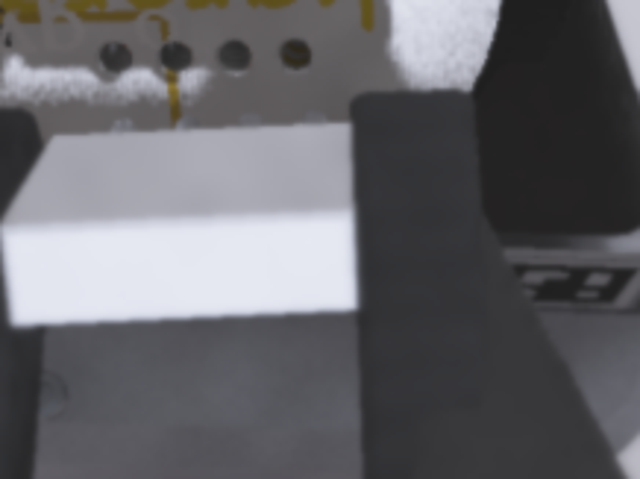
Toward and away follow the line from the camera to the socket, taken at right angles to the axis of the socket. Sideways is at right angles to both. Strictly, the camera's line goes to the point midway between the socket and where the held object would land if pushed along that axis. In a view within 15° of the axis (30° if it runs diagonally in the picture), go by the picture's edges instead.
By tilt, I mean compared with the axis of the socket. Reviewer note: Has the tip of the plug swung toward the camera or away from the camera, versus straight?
The tip has swung 11.7° away from the camera.
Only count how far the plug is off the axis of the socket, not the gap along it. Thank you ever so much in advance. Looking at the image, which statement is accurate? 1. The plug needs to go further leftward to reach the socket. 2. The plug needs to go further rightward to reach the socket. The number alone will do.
1
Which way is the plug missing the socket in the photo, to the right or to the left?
It's missing it to the right.
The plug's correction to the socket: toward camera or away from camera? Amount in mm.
Toward camera, 0.8 mm.
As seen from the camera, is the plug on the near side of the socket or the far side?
far
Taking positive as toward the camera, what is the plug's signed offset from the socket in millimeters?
-0.8 mm
